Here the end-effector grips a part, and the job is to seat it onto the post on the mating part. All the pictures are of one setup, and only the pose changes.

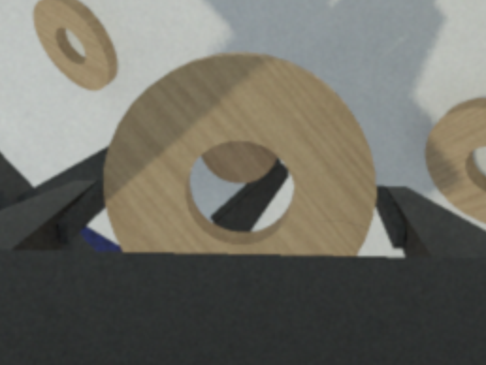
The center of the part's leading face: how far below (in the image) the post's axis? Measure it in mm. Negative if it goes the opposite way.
4.9

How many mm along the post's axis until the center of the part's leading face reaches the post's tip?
Hard to tell from nearly end-on: roughly 14 to 32 mm. A look from the side would help.

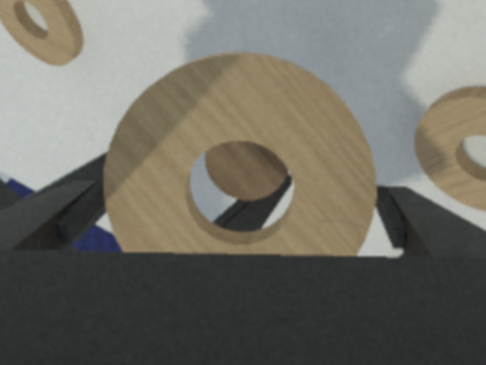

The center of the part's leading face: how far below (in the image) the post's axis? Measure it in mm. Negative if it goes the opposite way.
0.0

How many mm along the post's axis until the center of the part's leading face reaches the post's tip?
Hard to tell from nearly end-on: roughly 6 to 24 mm. A look from the side would help.

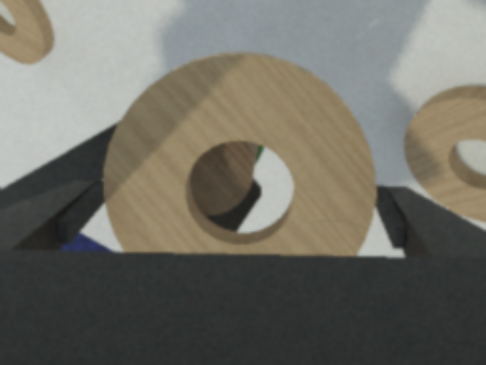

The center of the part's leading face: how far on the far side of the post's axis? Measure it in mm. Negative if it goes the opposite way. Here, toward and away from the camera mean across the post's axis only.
0.4

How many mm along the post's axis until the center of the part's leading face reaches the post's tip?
0.2 mm

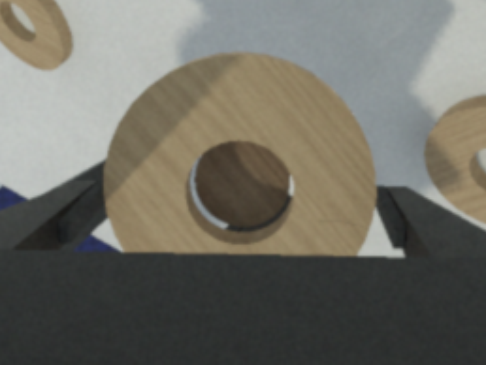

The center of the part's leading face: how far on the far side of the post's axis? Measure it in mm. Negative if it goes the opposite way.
-0.1

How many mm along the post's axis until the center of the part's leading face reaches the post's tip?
2.2 mm

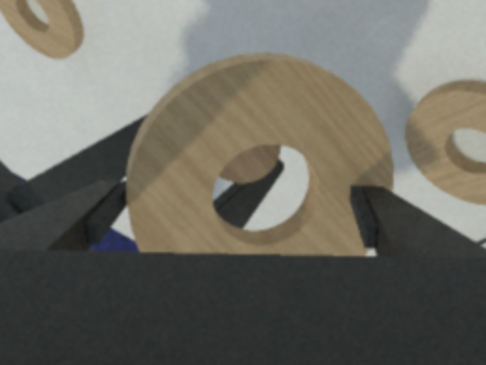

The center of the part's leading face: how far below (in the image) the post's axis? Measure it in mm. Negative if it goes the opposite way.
2.1

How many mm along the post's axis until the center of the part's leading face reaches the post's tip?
Hard to tell from nearly end-on: roughly 14 to 33 mm. A look from the side would help.

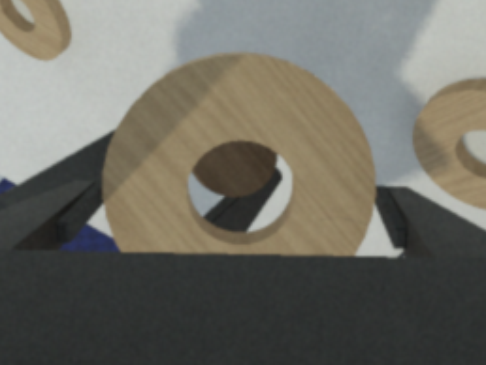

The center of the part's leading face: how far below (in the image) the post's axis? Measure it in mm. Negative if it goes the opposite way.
4.1

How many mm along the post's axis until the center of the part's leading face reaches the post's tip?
Hard to tell from nearly end-on: roughly 0 to 14 mm. A look from the side would help.

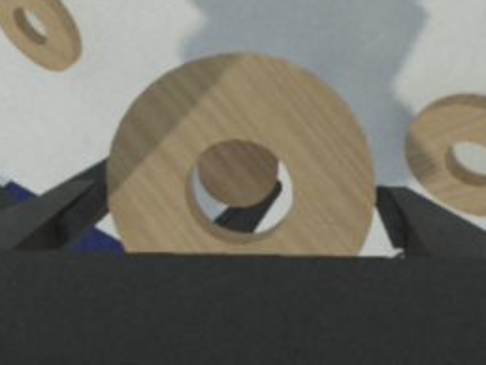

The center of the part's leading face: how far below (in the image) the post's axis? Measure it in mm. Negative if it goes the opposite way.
-3.7

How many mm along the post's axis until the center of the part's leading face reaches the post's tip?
27.7 mm

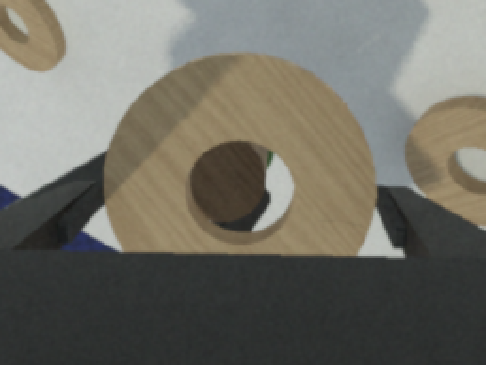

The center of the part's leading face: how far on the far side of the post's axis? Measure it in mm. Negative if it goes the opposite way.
-3.4

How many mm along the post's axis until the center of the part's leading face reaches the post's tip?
10.2 mm
